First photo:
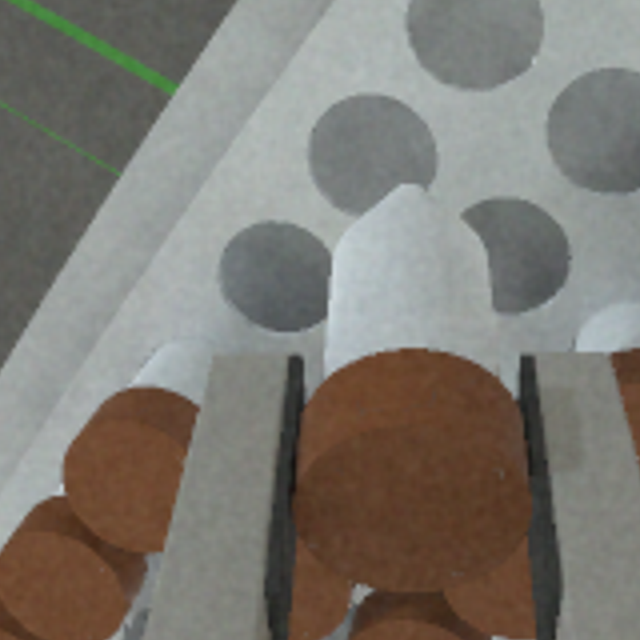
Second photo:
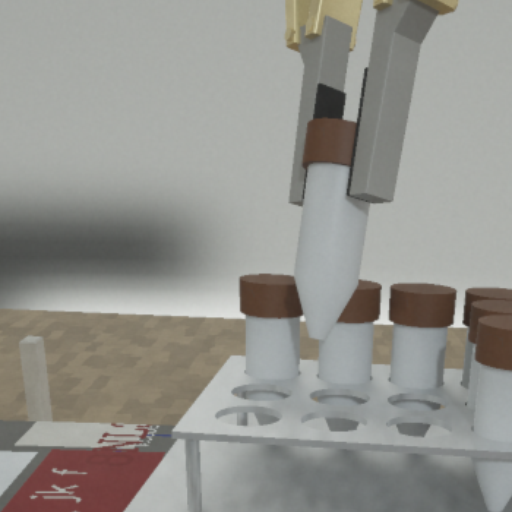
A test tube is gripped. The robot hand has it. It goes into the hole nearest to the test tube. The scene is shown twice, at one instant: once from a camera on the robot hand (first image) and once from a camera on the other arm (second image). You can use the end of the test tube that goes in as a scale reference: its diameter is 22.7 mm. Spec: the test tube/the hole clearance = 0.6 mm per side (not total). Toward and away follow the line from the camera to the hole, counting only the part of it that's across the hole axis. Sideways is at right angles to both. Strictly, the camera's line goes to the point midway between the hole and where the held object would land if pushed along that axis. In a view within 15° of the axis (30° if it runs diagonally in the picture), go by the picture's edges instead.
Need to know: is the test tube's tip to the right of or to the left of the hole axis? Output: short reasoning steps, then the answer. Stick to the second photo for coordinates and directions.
Tip at (317, 338), hole at (334, 420)
Gap along the axis ≈ 27.4 mm
Pushed straight in, it lands at (315, 413)
Its miss has a component of 19.0 px left
Scale that way ≈ 2.75 px/mm
Offset = 19.0 / 2.75 = 6.9 mm
=> Left
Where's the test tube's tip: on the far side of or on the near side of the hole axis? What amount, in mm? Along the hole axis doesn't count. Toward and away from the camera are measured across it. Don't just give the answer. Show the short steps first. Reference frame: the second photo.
The second photo: tip at (317, 338), hole at (334, 420)
The first photo: tip at (409, 198), hole at (371, 158)
Let g be the gap along the axis, d the offset away from the second photo's camera, and s the offset to the right in the second photo
s ≈ -6.9 mm
In the second photo it looks 28.5 mm out along the axis: 0.95 g + 0.31 d = 28.5
In the first photo it looks 8.4 mm across the axis (right is positive): 1.0 d - 0.03 s = 8.4
Solving: g = 27.3 mm, d = 8.2 mm
=> Far side, 8.2 mm
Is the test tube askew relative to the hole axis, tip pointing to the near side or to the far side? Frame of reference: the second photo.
Near side
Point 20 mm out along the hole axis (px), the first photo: (351, 190)
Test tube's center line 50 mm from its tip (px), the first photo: (411, 403)
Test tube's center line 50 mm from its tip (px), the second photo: (338, 191)
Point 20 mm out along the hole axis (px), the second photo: (336, 366)
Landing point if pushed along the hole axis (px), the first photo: (430, 152)
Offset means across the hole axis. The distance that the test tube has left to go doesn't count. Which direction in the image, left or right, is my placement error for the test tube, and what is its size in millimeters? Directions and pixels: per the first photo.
Right, 8.8 mm
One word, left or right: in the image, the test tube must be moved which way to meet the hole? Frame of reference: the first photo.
left
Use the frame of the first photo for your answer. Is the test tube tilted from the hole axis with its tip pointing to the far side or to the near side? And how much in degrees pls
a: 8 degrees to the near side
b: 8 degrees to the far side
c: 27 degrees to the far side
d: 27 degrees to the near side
a
